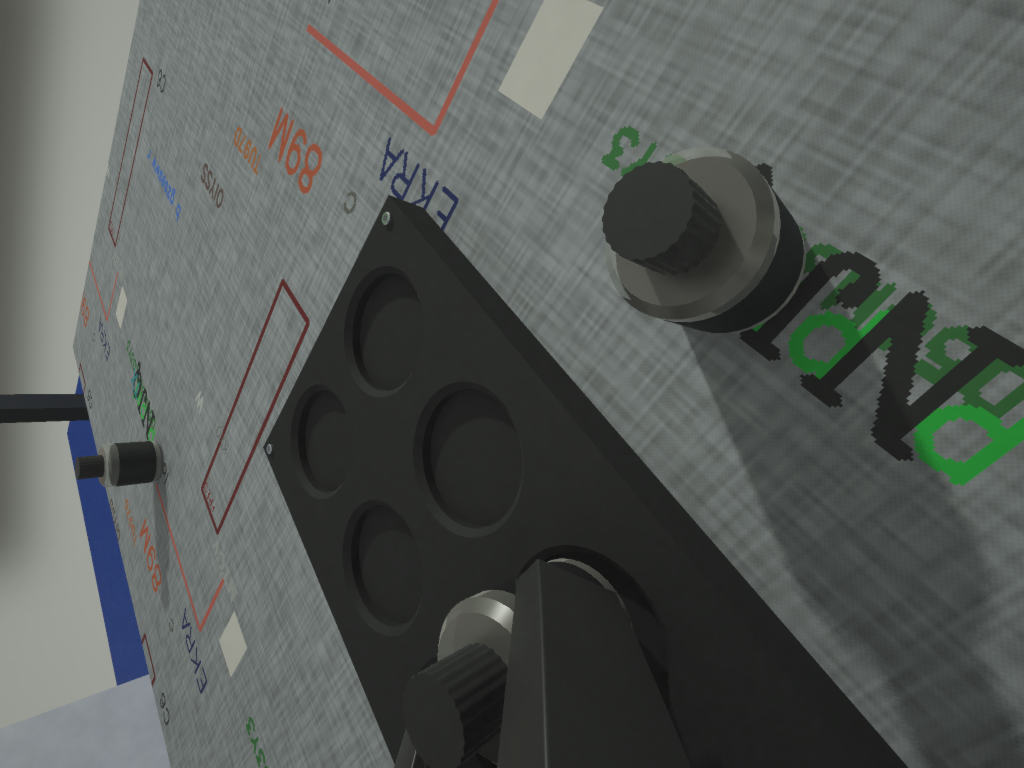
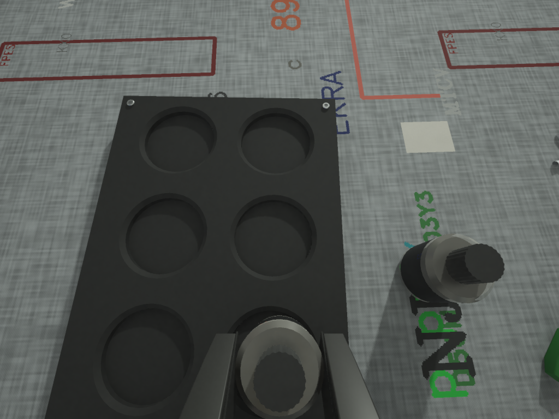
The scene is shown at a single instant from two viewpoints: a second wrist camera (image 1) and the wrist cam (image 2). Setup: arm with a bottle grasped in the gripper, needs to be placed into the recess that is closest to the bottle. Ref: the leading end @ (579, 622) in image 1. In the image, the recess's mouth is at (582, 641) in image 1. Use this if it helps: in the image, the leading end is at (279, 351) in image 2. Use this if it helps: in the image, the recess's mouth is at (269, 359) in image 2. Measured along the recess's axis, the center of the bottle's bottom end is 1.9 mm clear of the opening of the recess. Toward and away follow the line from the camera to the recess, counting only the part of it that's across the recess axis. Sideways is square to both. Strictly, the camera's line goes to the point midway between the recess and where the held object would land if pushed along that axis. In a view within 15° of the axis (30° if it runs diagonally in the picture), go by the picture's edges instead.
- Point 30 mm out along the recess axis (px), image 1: (491, 708)
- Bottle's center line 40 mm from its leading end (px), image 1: (443, 714)
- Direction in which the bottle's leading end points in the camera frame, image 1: [0.63, 0.01, 0.77]
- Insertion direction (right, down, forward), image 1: [0.63, 0.01, 0.77]
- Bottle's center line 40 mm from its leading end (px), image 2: (279, 378)
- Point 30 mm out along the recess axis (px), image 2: (266, 379)
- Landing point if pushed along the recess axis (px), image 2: (279, 350)
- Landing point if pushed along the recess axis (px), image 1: (583, 619)
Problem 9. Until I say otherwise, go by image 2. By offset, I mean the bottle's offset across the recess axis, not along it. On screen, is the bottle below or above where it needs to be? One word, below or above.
above
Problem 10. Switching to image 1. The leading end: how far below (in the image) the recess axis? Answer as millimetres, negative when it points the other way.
-3
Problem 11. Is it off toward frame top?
Yes
